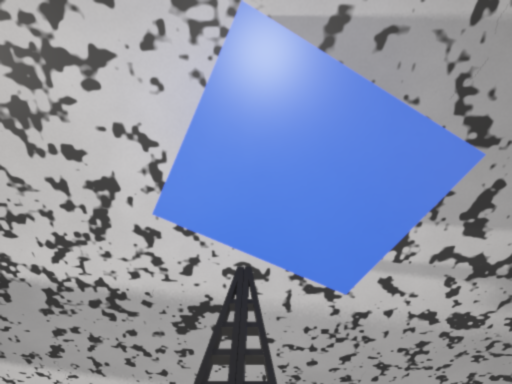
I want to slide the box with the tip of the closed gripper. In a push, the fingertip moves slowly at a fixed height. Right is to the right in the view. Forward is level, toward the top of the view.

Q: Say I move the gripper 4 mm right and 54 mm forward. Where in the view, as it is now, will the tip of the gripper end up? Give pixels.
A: (253, 163)

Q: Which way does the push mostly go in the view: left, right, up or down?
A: up

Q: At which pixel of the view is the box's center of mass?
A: (297, 153)

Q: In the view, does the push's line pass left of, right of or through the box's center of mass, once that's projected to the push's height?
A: Left of it

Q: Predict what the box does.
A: It slides, and turns clockwise by about 10° (seen from above).

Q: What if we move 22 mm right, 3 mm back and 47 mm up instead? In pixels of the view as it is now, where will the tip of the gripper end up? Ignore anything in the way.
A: (303, 383)
